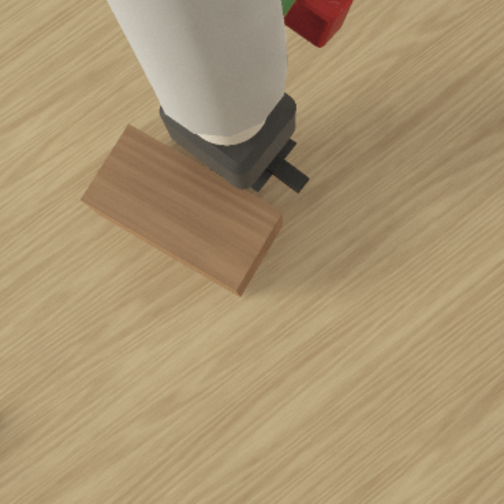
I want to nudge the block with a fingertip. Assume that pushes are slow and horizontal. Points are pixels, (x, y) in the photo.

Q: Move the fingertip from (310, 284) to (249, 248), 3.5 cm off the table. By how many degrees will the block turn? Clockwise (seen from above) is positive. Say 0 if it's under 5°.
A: 0
